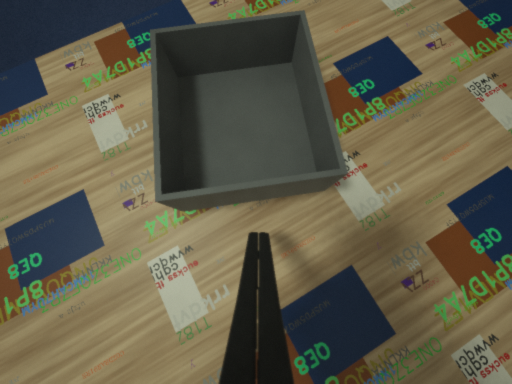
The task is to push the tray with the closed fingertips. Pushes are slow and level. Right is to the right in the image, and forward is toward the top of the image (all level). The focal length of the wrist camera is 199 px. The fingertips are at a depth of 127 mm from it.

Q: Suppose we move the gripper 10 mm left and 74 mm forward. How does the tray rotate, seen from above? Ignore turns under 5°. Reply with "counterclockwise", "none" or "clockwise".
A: none

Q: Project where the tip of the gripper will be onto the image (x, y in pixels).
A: (244, 130)

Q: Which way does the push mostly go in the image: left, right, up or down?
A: up

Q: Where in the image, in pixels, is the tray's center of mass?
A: (242, 119)

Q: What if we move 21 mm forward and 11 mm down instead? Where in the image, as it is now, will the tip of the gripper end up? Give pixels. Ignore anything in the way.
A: (258, 205)
